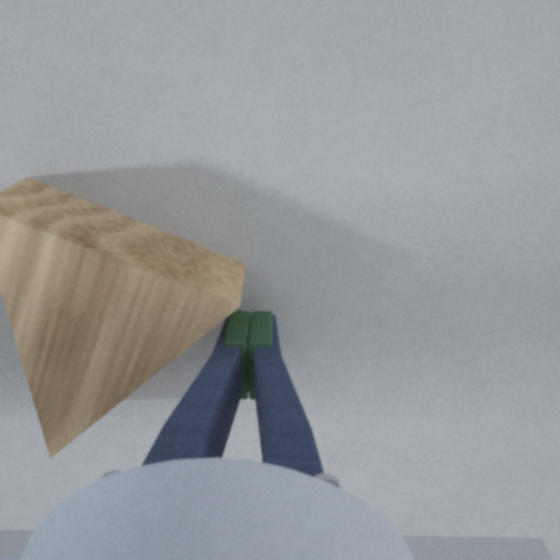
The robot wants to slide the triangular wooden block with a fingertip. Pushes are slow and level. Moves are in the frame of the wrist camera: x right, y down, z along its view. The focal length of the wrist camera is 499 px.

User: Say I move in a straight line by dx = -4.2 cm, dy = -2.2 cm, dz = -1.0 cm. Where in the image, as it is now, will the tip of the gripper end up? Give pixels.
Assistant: [110, 270]

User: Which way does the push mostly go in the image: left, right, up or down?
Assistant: left

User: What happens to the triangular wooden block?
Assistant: It slides, and turns counterclockwise by about 45° (seen from above).
